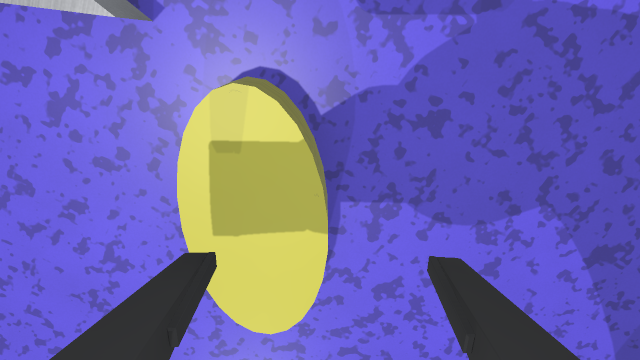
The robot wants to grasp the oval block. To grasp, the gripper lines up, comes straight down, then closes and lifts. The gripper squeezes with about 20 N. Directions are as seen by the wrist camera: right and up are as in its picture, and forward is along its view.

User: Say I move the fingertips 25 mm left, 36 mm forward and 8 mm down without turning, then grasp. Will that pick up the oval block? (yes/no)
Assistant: yes

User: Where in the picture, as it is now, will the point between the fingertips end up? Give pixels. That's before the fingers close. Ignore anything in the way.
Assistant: (261, 261)

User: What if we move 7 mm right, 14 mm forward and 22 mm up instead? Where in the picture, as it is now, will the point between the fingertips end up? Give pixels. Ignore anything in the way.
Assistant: (342, 191)

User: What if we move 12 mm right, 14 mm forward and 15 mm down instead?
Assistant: (356, 296)
